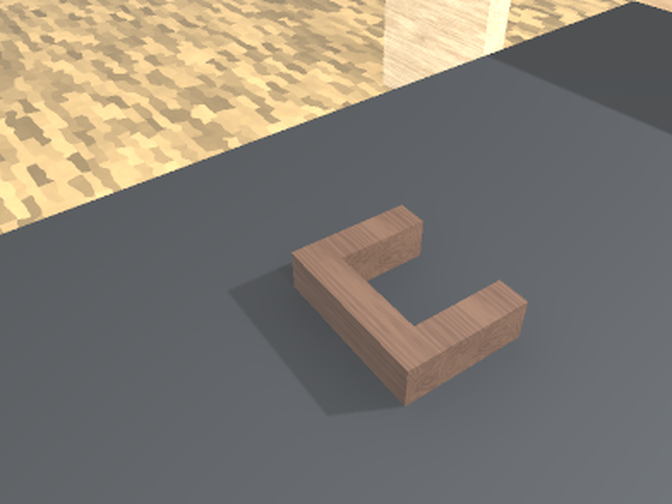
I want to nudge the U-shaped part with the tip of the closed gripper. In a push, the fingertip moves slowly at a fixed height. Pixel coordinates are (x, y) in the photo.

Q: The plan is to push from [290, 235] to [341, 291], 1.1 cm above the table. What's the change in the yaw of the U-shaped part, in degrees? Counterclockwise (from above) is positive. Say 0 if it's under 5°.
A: 20
